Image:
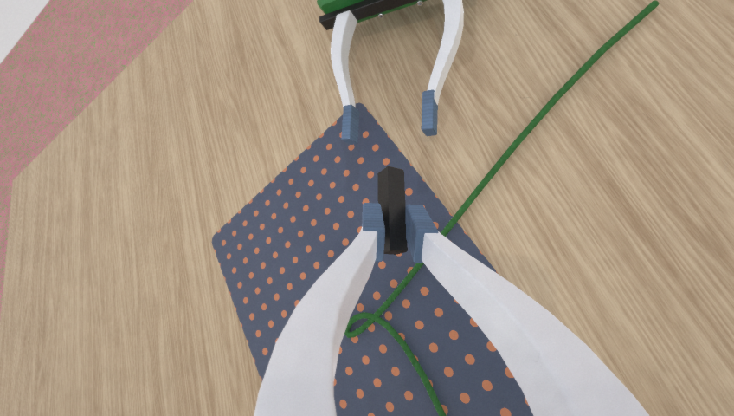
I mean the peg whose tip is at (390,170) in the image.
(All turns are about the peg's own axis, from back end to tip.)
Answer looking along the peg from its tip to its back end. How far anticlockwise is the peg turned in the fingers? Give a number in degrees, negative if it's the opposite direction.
+26
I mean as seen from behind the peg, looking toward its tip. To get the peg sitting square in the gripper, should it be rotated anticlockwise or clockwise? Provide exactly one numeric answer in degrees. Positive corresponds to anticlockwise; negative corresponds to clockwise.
+26
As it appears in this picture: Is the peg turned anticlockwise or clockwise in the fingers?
Clockwise
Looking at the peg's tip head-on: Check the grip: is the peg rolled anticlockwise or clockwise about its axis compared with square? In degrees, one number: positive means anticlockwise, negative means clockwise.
+26
